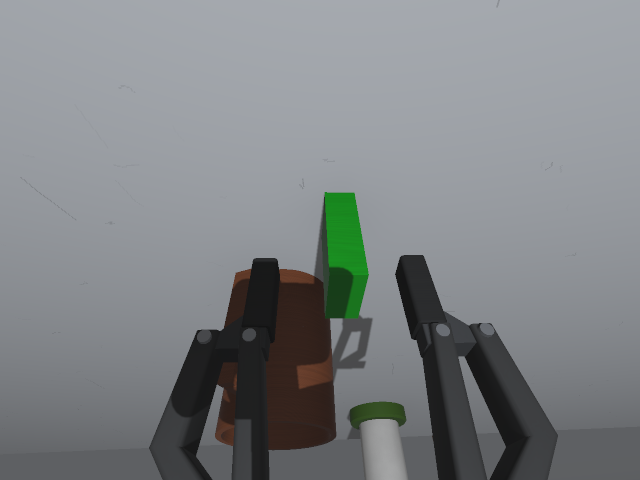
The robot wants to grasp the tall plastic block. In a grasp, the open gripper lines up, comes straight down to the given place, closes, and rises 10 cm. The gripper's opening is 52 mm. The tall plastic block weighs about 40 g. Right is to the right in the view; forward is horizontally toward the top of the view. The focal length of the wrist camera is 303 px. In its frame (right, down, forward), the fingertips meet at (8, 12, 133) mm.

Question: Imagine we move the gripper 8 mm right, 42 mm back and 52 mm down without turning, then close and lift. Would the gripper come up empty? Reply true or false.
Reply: false

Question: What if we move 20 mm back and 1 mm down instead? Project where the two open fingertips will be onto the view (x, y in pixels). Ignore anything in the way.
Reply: (283, 291) and (389, 289)

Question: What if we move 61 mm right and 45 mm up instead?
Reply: (449, 367) and (600, 363)

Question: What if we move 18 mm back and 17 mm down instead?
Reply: (284, 264) and (384, 262)

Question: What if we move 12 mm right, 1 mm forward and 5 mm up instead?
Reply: (305, 275) and (427, 272)
